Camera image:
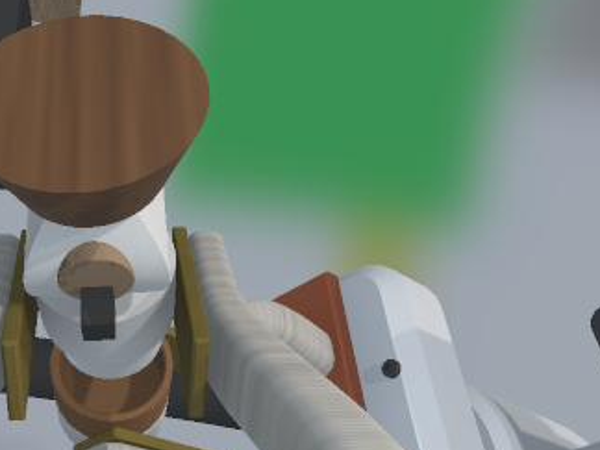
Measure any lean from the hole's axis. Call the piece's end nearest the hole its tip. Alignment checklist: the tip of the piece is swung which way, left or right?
right
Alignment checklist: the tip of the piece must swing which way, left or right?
left
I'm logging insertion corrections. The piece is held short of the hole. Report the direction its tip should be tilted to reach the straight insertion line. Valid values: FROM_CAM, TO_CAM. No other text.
FROM_CAM
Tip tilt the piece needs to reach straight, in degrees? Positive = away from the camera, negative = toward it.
+2°
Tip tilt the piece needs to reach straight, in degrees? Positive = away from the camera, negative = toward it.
+2°
